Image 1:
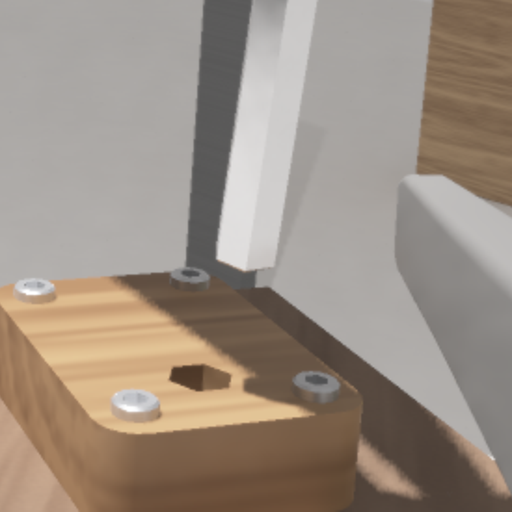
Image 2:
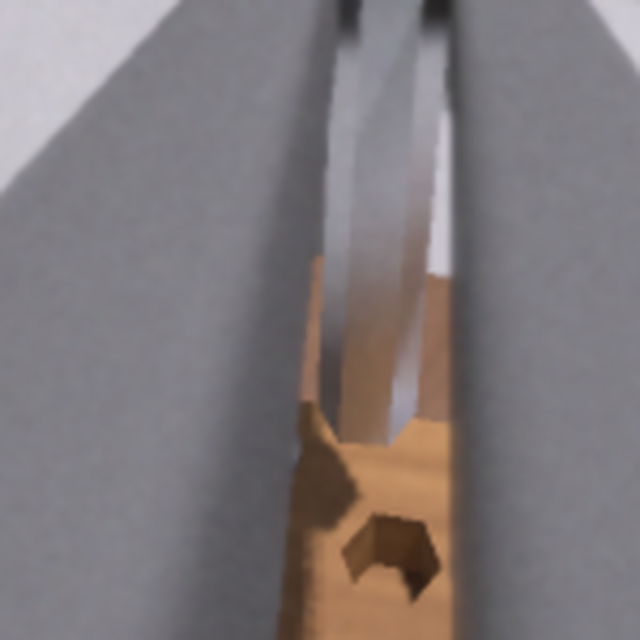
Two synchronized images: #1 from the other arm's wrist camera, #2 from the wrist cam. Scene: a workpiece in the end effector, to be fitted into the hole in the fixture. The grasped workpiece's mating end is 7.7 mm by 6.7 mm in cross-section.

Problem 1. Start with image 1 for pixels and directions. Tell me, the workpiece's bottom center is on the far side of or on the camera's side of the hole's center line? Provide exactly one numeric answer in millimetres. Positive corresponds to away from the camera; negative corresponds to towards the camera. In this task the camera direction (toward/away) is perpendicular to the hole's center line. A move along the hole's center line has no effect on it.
-1.9

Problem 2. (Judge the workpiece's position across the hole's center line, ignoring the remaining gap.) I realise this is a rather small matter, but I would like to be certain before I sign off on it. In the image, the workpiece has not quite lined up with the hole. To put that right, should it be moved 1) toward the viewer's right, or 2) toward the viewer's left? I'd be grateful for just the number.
2

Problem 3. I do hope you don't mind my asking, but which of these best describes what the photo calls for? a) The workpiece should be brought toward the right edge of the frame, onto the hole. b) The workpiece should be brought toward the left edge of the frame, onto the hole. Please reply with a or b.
b

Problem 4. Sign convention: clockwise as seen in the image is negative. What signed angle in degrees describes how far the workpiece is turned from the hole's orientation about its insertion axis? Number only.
6

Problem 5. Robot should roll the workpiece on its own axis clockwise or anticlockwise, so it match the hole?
clockwise

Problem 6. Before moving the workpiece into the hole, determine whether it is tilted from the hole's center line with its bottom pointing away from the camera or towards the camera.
away

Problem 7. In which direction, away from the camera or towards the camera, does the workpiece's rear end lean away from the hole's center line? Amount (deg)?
towards, 8 degrees
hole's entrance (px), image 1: [200, 377]
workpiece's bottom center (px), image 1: [244, 258]
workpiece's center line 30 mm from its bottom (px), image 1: [281, 21]
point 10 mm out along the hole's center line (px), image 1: [205, 300]
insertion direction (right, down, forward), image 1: [-0.04, 0.98, 0.20]
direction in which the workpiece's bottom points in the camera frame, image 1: [-0.09, 0.94, 0.34]
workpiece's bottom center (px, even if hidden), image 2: [366, 412]
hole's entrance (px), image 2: [391, 559]
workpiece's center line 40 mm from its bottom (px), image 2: [390, 36]
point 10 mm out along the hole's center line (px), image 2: [393, 500]
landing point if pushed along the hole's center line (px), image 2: [364, 512]
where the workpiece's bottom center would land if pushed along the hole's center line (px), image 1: [234, 387]
